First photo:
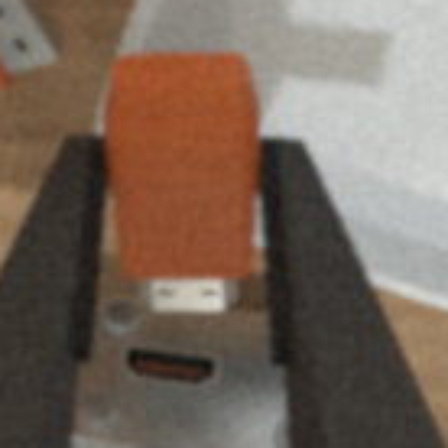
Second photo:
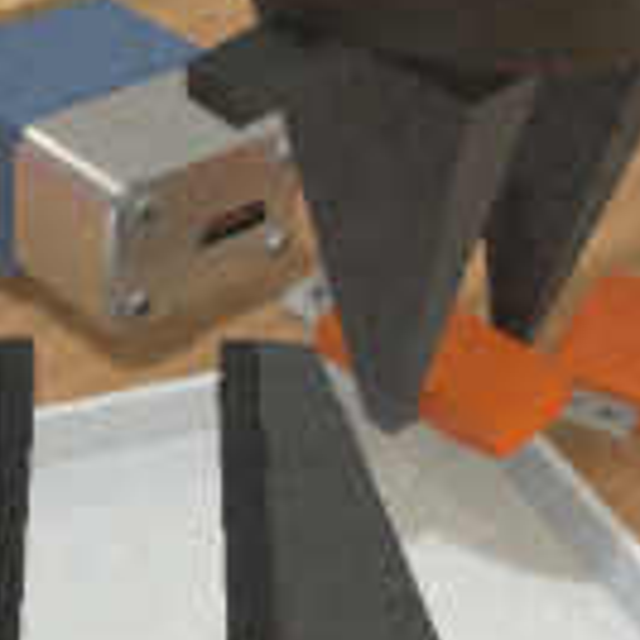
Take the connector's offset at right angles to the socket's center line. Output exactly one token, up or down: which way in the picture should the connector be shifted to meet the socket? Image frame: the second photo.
up
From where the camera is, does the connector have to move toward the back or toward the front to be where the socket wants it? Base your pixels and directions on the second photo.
back
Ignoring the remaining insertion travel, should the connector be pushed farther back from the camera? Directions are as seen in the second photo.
Yes.
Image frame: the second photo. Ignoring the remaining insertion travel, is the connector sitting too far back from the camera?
No.
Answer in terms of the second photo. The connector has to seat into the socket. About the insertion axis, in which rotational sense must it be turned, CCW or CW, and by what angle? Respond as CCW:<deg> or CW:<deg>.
CW:8
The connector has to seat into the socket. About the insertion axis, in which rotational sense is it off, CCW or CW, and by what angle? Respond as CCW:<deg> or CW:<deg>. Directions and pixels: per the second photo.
CCW:8
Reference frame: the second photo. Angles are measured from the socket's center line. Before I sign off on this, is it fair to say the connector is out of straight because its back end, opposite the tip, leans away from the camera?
Yes
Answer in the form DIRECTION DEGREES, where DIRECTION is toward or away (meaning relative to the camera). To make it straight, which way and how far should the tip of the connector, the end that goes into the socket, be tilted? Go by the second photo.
away 2
